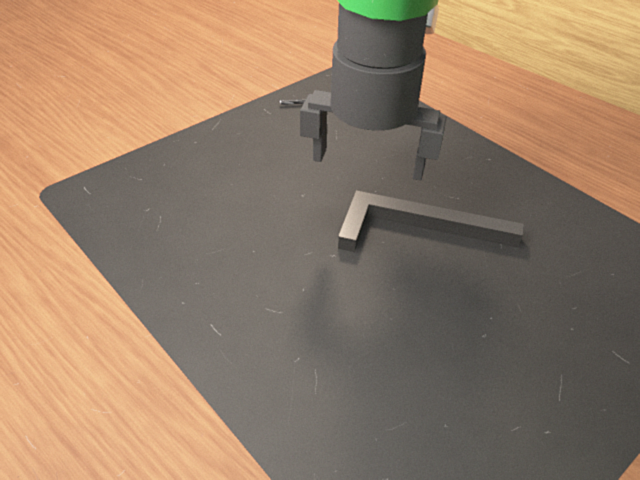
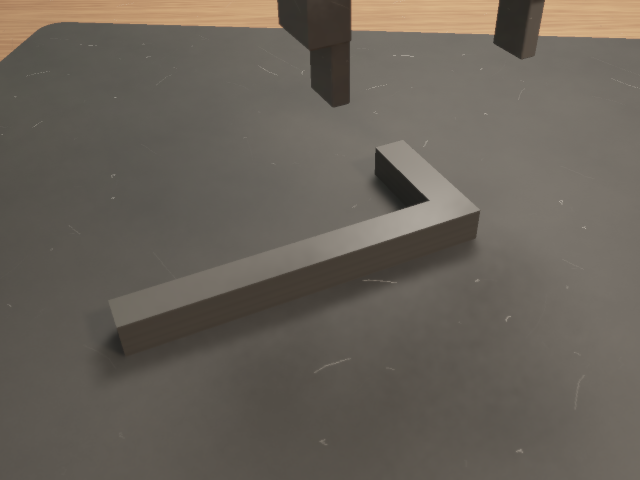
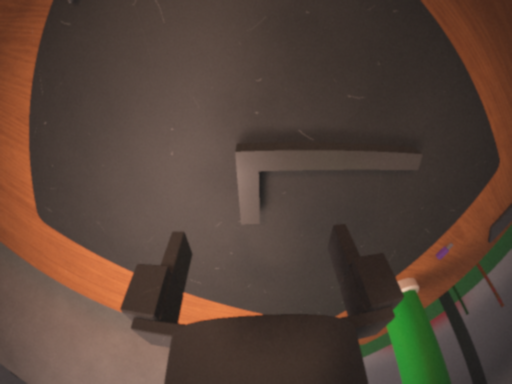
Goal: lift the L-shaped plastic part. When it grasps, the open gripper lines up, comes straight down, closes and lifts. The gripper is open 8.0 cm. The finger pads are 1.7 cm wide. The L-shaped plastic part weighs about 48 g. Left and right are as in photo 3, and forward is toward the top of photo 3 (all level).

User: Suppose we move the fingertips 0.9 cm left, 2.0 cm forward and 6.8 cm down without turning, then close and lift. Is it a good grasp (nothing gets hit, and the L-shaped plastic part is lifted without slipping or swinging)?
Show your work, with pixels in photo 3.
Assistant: Open fingertips: (193, 158) and (297, 153)
Their height above the table: 0.4 cm
Way in: a finger hits the L-shaped plastic part at (301, 150).
Answer: No.
